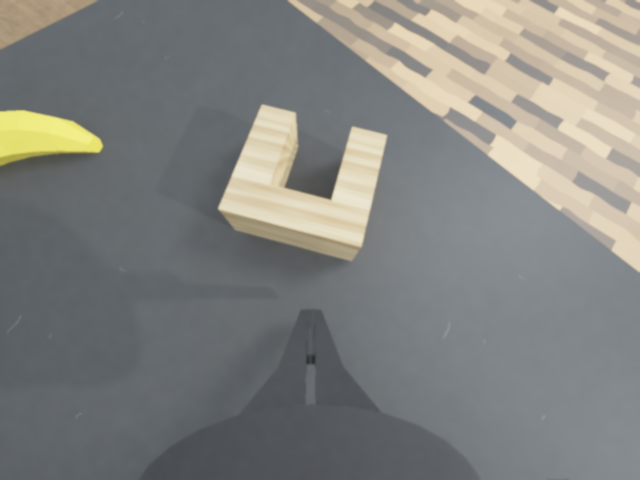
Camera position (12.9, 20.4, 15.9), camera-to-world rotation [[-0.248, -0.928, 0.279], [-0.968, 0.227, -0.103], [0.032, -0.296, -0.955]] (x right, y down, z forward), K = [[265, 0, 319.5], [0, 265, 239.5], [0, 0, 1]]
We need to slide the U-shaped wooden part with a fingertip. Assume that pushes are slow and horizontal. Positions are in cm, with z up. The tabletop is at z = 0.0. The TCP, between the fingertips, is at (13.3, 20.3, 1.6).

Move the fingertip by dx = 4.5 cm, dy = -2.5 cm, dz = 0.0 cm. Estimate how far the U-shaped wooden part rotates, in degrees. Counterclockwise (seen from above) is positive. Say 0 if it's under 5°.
13
